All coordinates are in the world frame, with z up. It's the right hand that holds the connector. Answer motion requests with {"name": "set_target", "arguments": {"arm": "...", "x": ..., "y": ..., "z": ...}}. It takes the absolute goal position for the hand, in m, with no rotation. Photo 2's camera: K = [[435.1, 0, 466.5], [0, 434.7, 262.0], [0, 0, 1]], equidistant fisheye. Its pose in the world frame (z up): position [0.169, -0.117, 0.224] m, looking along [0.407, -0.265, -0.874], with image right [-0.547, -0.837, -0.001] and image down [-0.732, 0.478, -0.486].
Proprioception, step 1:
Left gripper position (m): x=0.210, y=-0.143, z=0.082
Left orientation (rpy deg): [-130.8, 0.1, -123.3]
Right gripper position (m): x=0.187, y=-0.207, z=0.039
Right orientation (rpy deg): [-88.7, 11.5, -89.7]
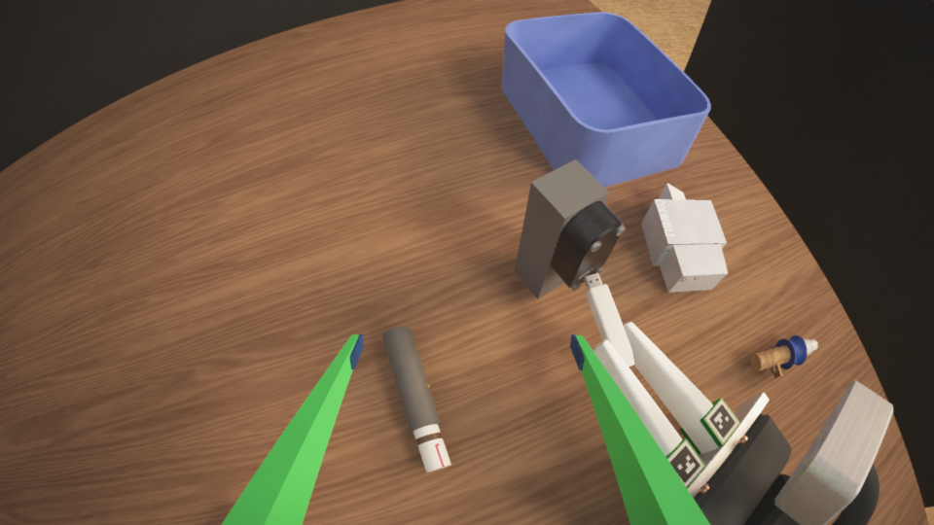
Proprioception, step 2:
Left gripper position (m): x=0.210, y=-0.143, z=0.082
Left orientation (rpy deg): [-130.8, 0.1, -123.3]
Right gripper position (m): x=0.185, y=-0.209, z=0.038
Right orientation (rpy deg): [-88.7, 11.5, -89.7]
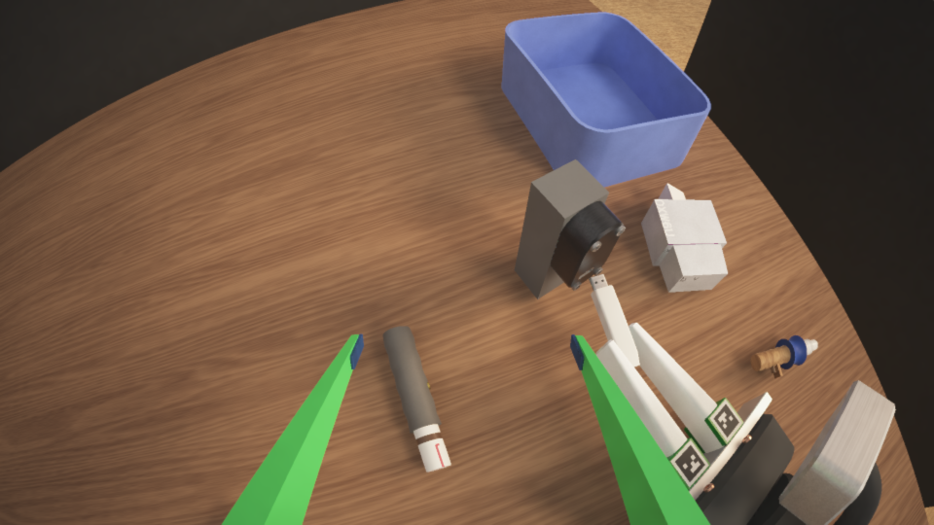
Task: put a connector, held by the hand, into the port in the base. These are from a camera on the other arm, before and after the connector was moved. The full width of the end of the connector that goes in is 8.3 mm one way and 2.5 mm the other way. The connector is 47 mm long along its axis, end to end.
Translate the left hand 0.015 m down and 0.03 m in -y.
{"name": "set_target", "arguments": {"arm": "left", "x": 0.210, "y": -0.173, "z": 0.067}}
